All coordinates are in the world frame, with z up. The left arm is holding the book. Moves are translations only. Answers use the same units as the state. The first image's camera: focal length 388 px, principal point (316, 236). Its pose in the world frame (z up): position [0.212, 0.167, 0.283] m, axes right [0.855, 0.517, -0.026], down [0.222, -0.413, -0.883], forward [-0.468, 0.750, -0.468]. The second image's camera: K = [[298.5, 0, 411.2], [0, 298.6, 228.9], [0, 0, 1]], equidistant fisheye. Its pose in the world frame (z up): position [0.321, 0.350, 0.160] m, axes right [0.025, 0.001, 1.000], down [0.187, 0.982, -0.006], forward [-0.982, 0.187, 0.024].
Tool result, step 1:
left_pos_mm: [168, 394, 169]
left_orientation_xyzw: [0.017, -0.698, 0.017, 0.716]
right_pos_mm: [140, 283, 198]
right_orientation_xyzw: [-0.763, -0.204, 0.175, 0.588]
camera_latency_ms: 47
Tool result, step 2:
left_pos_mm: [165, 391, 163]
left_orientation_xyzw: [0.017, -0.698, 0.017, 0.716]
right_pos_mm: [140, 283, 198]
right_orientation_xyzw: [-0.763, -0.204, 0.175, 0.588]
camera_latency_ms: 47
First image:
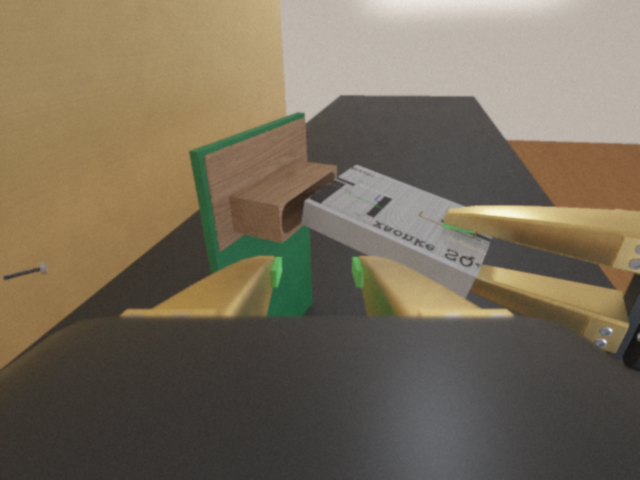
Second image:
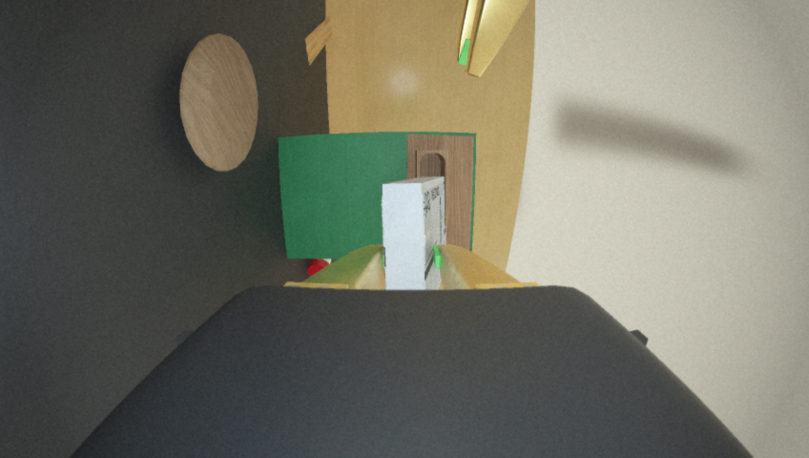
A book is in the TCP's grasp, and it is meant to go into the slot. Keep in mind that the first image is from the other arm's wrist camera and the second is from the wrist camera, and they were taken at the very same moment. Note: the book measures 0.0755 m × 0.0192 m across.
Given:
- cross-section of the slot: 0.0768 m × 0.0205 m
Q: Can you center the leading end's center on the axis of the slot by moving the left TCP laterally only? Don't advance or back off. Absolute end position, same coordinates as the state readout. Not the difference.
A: [166, 373, 162]
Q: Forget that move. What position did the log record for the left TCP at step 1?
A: [168, 394, 169]
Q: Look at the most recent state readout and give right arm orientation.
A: [-0.763, -0.204, 0.175, 0.588]
